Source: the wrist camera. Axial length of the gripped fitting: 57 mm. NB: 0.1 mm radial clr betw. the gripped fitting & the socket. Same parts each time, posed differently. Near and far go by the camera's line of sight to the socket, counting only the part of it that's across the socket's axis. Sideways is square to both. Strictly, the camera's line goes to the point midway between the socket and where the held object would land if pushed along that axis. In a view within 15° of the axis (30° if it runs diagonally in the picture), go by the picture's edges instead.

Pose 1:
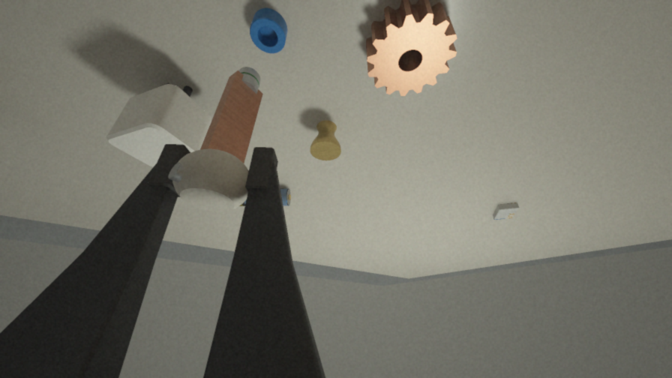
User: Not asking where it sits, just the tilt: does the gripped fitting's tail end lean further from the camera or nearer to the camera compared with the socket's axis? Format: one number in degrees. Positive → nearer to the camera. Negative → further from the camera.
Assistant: 1.6

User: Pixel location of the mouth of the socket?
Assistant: [267, 37]

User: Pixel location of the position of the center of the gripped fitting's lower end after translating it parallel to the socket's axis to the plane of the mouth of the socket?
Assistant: [261, 37]

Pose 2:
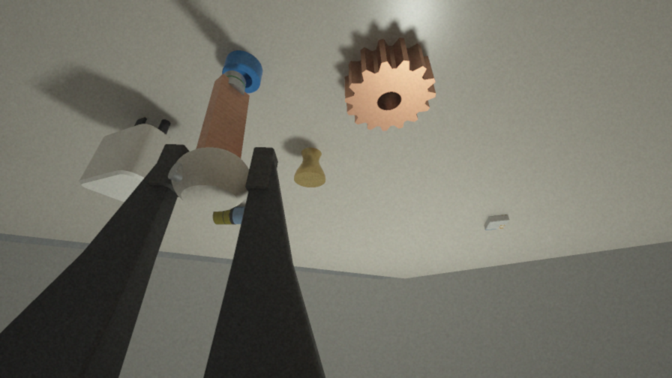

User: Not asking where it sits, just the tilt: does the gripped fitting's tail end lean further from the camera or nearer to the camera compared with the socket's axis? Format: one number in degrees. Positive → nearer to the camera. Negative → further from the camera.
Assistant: 8.0

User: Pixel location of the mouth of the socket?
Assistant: [241, 79]

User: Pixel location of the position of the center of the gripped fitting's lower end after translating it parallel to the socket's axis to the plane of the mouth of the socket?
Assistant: [237, 68]

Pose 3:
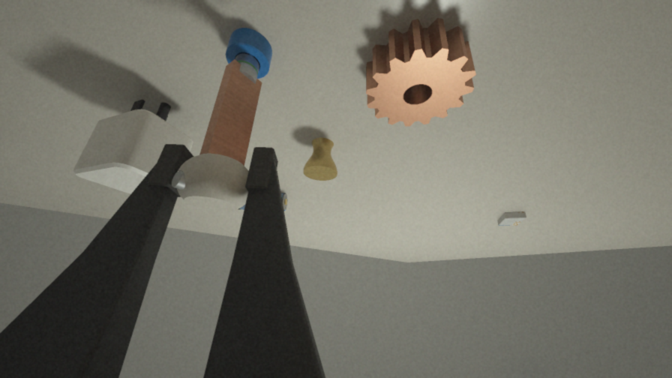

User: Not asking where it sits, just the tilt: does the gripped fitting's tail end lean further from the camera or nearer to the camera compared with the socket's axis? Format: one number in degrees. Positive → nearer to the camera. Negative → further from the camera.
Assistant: 0.0

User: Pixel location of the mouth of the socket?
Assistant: [247, 63]

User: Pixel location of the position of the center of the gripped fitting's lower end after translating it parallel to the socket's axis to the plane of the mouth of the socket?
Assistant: [247, 63]

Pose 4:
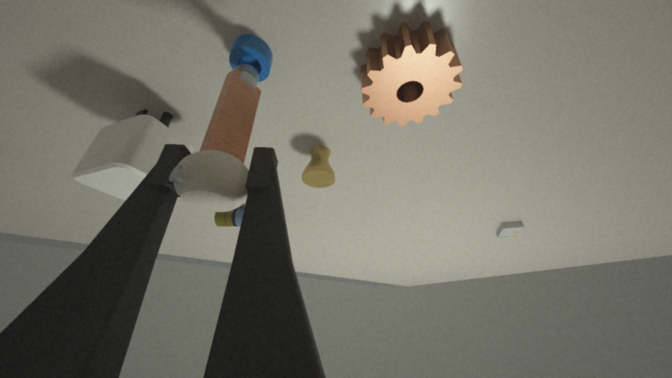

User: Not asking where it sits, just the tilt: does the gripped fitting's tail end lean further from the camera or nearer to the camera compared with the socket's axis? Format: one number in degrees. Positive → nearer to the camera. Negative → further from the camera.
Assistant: 0.0

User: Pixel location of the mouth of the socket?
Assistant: [249, 66]

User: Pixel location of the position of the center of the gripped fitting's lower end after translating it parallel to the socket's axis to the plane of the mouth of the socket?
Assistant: [249, 66]

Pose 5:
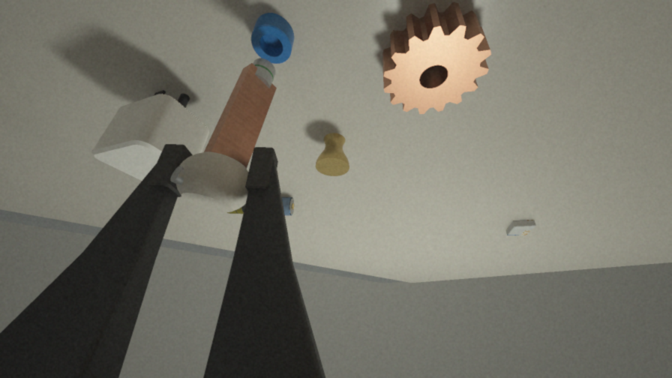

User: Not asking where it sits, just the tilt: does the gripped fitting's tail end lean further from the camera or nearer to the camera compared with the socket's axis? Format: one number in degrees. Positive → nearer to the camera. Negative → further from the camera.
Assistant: -5.9

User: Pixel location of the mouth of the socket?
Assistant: [271, 46]

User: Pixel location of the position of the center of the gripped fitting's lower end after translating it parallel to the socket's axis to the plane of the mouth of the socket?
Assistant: [270, 50]

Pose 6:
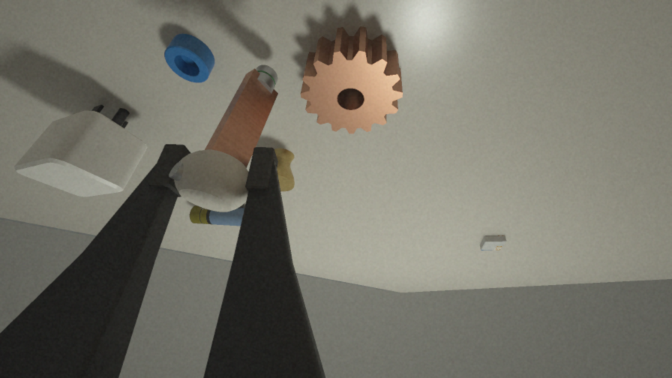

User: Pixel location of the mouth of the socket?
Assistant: [186, 66]

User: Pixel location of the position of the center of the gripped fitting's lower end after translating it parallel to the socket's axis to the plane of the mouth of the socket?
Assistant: [267, 73]
